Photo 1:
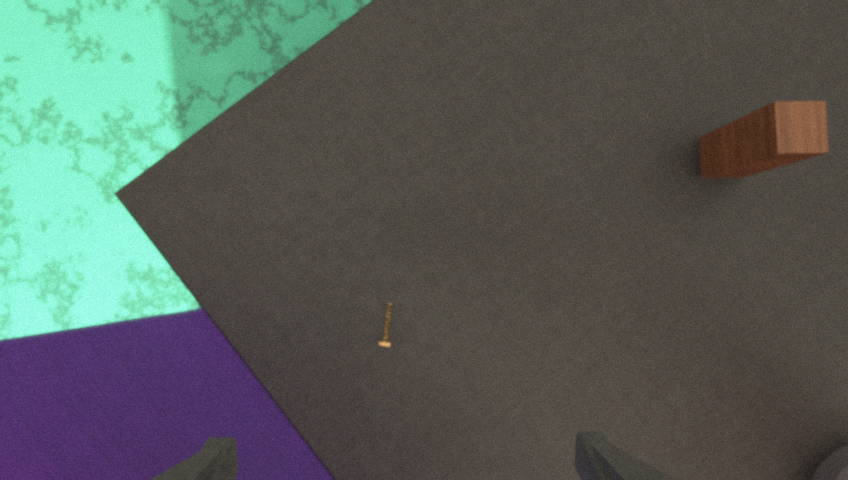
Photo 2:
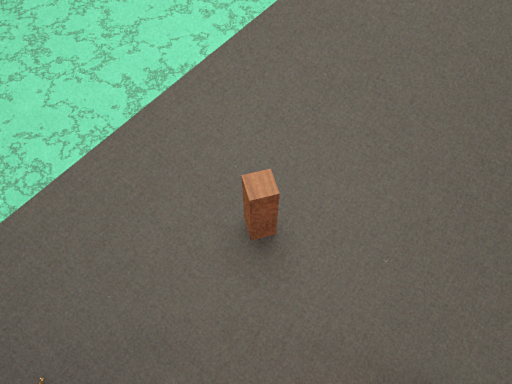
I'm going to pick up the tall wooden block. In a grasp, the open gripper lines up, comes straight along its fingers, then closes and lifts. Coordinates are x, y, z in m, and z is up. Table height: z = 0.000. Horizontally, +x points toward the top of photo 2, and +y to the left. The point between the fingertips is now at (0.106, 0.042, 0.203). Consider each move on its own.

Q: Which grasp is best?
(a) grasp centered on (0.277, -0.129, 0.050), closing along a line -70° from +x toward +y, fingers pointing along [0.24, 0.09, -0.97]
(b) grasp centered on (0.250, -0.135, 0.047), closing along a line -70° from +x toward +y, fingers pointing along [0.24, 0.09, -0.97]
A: (a)

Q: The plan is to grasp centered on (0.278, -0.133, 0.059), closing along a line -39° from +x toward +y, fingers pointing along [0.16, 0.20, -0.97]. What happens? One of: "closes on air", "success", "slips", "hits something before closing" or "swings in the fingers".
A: slips

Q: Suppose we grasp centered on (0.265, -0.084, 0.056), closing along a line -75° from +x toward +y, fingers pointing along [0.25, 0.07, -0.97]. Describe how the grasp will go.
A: A finger hits the tall wooden block on the way in.

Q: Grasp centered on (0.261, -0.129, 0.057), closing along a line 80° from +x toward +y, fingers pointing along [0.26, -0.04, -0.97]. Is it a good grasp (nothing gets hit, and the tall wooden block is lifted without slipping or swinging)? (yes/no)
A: no

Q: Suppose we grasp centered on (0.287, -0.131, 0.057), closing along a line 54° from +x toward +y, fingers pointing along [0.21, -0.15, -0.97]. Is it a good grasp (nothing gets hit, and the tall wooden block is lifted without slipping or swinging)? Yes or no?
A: Yes

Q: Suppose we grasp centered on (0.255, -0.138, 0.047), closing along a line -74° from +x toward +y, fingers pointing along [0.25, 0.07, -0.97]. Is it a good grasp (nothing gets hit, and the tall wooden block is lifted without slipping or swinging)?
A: No.

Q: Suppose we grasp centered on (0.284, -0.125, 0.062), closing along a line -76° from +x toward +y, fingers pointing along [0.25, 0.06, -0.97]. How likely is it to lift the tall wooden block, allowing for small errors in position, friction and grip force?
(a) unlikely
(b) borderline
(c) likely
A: c

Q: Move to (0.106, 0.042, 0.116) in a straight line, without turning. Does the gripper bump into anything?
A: No
